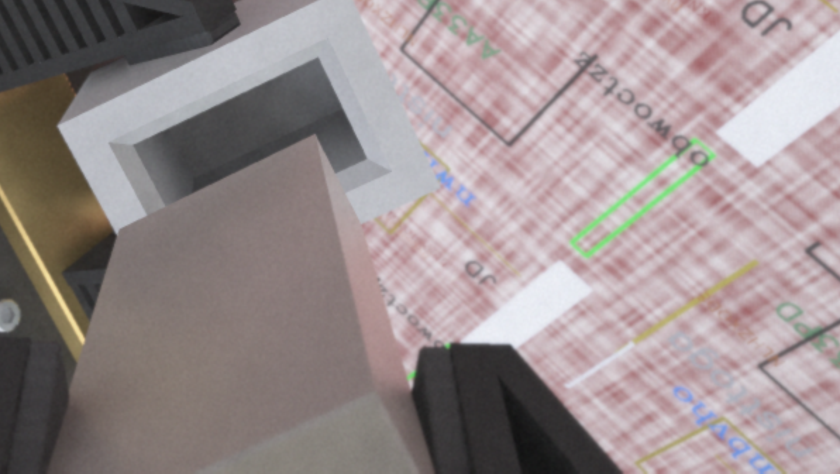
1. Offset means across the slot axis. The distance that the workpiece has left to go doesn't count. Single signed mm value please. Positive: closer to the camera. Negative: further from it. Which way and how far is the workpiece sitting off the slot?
1.0

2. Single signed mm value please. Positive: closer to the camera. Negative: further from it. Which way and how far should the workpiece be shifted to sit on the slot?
-1.0

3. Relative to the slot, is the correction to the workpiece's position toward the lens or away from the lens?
Away from the lens

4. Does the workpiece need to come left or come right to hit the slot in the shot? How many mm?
Right, 1.1 mm

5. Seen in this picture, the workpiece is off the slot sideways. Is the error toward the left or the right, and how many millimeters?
Toward the left, 1.1 mm

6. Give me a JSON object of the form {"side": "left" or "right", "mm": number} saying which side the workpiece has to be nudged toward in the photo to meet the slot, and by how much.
{"side": "right", "mm": 1.1}
